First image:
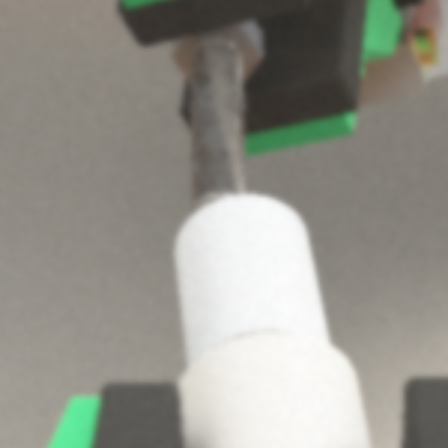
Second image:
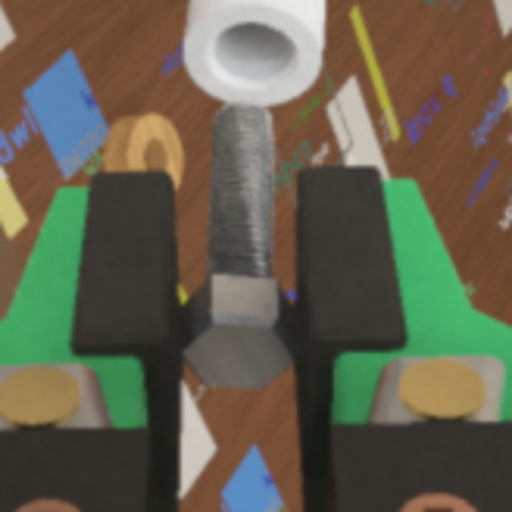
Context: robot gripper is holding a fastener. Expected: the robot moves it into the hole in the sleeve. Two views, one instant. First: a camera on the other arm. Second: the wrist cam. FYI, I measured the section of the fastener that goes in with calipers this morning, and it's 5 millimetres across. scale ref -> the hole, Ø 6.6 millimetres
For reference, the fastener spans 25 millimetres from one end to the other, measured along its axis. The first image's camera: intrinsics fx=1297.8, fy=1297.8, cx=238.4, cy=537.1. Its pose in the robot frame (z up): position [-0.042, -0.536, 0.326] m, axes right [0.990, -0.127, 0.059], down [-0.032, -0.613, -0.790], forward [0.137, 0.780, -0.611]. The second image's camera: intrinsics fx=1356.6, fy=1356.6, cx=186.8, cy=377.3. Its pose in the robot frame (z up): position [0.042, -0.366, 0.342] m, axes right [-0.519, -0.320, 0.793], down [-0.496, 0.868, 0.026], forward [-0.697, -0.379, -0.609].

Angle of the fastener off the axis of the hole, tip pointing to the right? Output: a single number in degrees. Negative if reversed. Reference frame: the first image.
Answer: -5
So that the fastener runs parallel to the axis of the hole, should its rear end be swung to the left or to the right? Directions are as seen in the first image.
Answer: left
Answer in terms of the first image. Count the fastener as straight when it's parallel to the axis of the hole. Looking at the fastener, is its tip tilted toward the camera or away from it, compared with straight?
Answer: away
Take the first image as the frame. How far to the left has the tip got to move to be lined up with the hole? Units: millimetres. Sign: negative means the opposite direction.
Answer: -1
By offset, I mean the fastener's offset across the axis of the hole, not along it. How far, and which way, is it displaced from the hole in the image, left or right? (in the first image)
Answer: 1 mm left
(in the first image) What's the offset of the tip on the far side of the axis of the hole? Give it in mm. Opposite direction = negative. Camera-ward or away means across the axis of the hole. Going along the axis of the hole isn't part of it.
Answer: 1
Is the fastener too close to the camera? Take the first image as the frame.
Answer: No.
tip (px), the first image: (219, 215)
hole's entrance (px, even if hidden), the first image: (241, 249)
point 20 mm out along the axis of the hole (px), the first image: (218, 108)
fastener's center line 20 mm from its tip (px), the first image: (216, 63)
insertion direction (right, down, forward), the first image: [0.11, 0.80, -0.59]
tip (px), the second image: (242, 122)
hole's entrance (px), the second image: (252, 57)
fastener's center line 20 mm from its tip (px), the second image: (239, 304)
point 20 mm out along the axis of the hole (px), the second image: (233, 248)
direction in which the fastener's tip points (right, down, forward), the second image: [0.04, -0.78, 0.63]
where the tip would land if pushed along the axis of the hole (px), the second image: (247, 71)
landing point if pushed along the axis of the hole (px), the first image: (226, 258)
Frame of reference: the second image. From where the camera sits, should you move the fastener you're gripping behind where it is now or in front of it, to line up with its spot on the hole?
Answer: In front
